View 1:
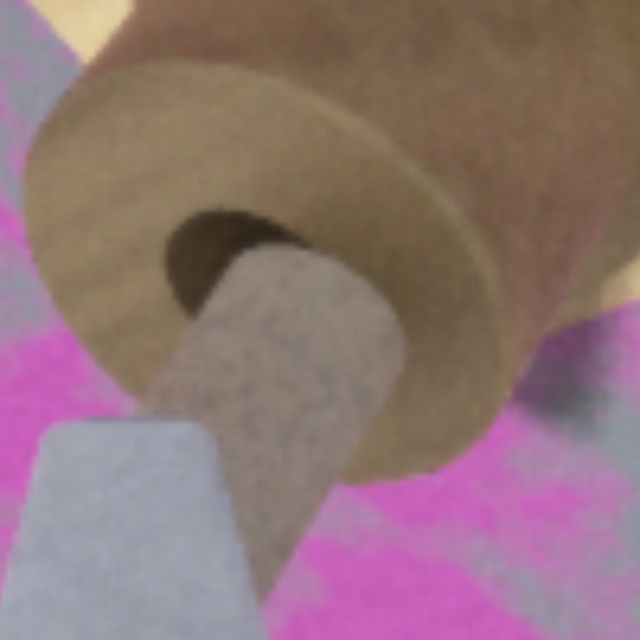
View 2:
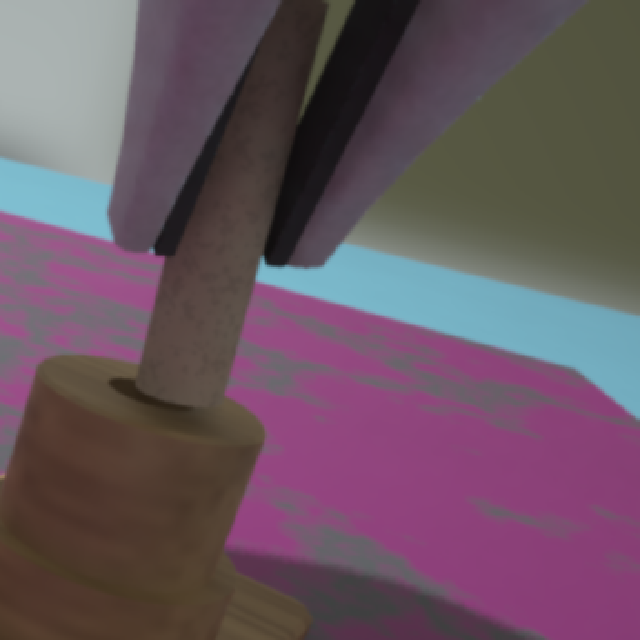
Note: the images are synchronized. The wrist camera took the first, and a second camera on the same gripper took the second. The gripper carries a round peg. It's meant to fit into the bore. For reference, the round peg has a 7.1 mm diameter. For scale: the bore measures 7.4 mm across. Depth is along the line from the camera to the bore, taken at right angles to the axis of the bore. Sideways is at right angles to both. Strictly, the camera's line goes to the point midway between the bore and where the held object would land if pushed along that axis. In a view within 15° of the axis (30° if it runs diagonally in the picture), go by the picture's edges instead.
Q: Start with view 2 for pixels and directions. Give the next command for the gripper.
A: Swing the round peg's rear end 4 degrees right, pivoting on its tip. Move the round peg 2.1 mm left and 2.2 mm away from the camera. Then slide it straight in.
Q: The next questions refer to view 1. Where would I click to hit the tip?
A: [314, 320]
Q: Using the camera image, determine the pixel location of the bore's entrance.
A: [255, 290]
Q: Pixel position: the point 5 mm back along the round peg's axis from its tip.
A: [253, 418]
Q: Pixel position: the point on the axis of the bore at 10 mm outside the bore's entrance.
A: [132, 474]
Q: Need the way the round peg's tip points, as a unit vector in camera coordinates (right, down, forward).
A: [0.46, -0.66, 0.58]
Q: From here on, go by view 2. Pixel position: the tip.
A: [178, 392]
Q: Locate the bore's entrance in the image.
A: [150, 393]
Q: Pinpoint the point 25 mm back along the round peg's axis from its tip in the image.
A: [258, 74]
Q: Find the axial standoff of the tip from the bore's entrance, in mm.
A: 1.3 mm
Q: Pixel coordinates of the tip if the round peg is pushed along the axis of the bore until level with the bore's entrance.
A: [173, 407]
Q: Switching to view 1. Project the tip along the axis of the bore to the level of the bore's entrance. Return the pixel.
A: [330, 296]
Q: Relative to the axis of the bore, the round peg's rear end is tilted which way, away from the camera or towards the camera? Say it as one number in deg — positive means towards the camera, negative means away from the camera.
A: -5
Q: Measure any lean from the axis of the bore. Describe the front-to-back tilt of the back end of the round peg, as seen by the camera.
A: Leaning away from the camera
